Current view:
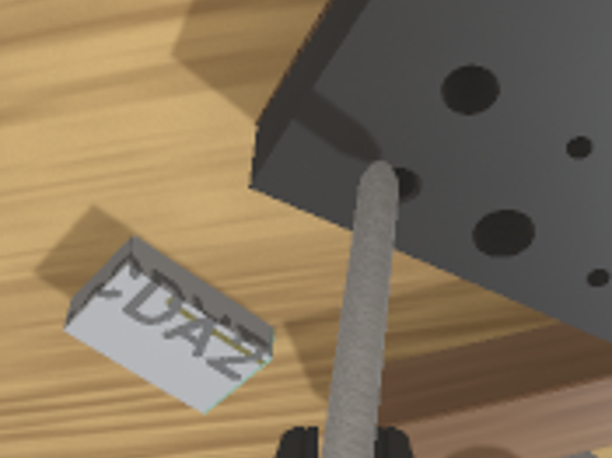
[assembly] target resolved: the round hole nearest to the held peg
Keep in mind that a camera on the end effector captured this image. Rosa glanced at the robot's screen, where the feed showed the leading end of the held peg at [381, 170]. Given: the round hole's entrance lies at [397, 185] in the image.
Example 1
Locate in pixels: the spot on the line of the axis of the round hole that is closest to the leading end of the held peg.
[398, 193]
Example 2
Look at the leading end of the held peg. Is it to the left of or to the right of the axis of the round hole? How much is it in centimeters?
0.2 cm left
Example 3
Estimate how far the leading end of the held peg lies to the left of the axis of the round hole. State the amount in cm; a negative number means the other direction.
0.2
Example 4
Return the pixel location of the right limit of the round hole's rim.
[417, 184]
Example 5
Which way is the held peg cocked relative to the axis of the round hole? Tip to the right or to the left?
Right
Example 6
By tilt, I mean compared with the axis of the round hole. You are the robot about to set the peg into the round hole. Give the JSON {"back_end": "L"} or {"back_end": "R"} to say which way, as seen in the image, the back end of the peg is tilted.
{"back_end": "L"}
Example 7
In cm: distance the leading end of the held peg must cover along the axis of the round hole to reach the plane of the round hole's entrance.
0.2 cm
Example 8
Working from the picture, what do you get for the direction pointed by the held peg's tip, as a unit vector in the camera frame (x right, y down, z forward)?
[0.08, -0.69, 0.72]
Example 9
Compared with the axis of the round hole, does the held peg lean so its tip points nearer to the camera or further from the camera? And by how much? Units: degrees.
0°
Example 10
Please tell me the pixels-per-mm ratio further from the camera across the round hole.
5.1
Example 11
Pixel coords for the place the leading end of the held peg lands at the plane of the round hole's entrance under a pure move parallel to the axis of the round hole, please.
[380, 162]
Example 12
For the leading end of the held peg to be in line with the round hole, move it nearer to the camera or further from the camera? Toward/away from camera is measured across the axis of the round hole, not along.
Further
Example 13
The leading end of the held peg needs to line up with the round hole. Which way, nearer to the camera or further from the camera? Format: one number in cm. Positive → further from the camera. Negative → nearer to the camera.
0.5
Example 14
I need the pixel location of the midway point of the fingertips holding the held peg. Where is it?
[345, 436]
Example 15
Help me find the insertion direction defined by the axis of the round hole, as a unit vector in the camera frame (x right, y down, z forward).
[-0.01, -0.69, 0.72]
